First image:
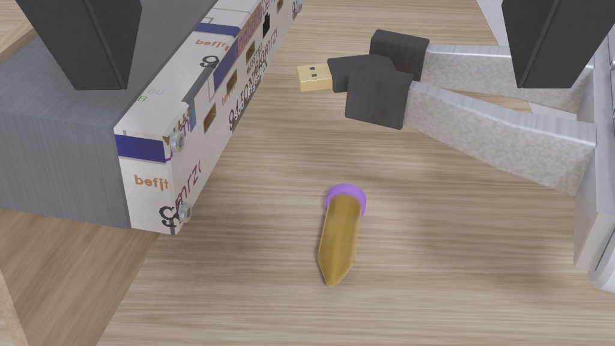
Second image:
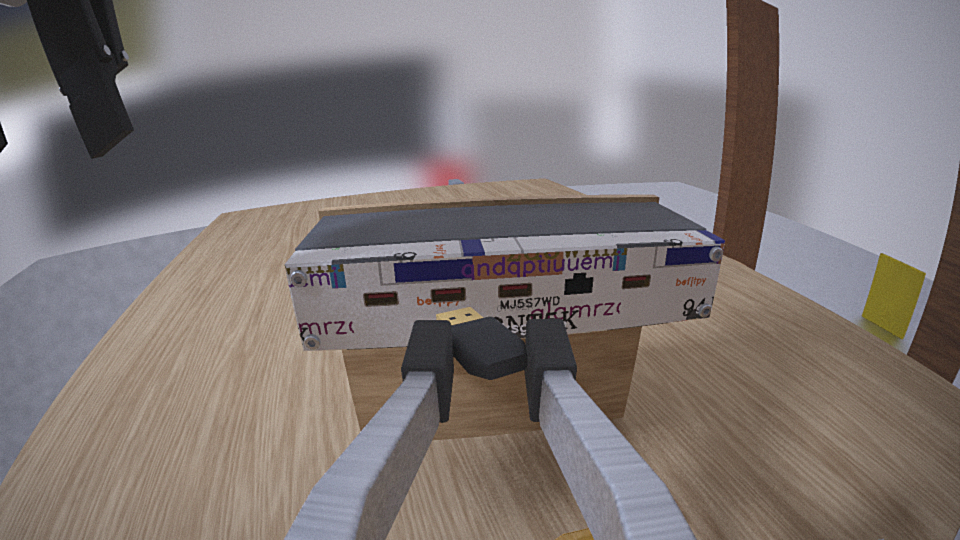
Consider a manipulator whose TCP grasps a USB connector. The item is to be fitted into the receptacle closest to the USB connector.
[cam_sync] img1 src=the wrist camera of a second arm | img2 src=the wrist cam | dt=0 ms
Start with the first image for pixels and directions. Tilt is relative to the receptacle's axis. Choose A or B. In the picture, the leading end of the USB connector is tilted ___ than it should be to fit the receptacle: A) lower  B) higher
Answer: A

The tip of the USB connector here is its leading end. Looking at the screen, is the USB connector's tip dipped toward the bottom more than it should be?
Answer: Yes

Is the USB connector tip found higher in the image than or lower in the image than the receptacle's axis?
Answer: higher

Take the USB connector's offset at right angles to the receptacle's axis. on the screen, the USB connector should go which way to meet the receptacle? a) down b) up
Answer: a

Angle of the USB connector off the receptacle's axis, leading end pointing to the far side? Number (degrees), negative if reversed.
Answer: -15

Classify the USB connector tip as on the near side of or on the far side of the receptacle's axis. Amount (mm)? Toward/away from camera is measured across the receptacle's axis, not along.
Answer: near side, 1.5 mm

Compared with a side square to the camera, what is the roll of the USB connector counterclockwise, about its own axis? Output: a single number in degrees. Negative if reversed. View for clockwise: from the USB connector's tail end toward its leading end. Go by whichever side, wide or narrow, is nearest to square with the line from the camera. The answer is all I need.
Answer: 29

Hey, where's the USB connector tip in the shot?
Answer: [298, 79]

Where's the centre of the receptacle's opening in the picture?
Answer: [231, 82]

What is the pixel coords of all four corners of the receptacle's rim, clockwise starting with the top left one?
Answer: [236, 68], [236, 80], [227, 96], [226, 84]

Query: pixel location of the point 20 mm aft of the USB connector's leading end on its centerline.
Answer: [351, 73]

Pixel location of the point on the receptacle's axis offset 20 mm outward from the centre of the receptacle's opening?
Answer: [283, 88]

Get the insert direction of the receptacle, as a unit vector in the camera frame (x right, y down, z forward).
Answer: [-0.98, -0.14, 0.15]

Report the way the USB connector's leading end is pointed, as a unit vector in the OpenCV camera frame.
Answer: [-0.99, 0.12, -0.07]

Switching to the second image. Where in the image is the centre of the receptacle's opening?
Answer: [448, 295]

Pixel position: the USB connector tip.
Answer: [453, 316]

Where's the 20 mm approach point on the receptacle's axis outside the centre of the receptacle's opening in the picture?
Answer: [451, 320]

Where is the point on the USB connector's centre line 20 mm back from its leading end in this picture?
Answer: [480, 342]

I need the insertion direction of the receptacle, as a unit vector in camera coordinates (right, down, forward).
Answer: [-0.11, -0.38, 0.92]

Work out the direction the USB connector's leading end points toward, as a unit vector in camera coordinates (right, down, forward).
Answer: [-0.43, -0.27, 0.86]

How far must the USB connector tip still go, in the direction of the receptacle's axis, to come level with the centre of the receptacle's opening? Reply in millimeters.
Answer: 25.5 mm

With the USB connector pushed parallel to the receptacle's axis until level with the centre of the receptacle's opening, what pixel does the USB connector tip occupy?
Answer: [450, 284]

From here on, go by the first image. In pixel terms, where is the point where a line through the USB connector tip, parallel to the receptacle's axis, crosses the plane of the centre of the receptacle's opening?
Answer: [231, 70]

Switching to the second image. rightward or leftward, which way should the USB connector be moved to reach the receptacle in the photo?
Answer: leftward

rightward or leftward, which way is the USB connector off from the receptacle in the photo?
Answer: rightward
